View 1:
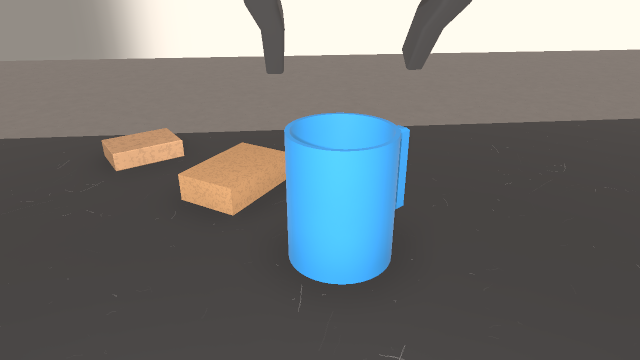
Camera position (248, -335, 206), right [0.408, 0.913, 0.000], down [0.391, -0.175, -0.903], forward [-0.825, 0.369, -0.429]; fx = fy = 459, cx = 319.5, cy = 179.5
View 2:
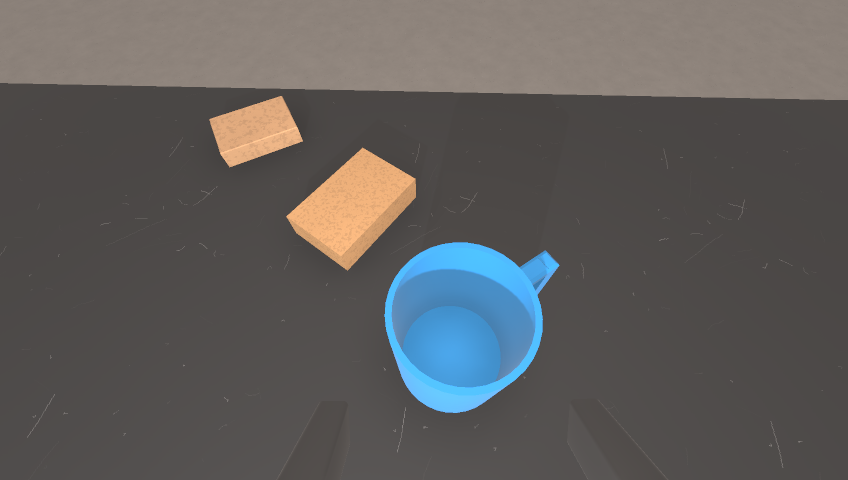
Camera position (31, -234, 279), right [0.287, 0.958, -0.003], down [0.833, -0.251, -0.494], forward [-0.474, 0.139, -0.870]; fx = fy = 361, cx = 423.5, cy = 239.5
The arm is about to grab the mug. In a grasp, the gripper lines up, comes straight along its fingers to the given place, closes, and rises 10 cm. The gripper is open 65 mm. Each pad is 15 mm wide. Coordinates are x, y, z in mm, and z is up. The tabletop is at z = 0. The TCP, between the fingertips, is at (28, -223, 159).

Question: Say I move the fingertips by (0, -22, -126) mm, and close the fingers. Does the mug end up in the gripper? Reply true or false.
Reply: false
